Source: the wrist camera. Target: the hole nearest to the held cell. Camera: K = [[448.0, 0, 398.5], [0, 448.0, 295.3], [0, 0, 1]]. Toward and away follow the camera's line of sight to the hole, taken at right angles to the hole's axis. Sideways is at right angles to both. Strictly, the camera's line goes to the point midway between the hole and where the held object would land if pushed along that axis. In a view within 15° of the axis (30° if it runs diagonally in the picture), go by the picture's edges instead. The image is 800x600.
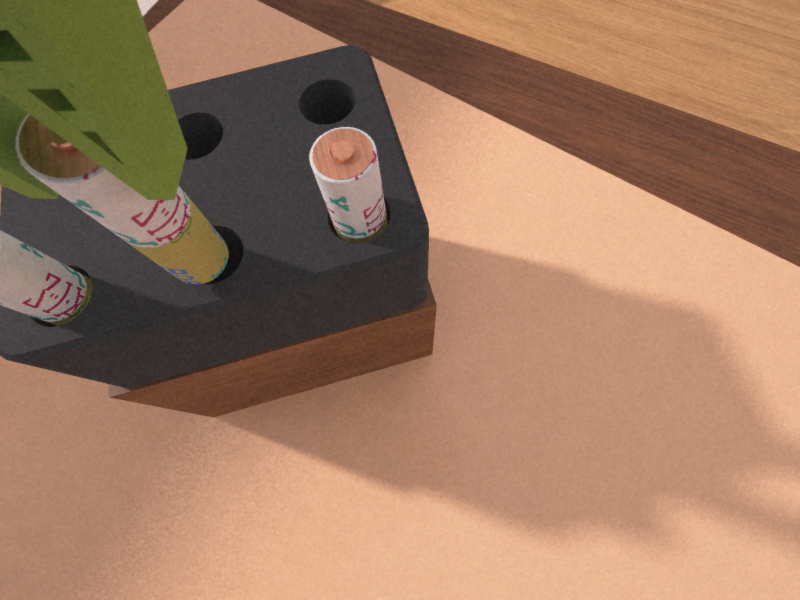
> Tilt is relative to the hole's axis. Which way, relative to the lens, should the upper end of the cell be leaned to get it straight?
Away from the lens

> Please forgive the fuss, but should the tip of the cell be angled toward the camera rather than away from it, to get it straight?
Yes

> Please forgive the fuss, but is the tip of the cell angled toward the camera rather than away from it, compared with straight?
No

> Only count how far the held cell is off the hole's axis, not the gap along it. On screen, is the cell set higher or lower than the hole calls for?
lower

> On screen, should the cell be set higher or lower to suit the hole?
higher

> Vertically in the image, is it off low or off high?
Low
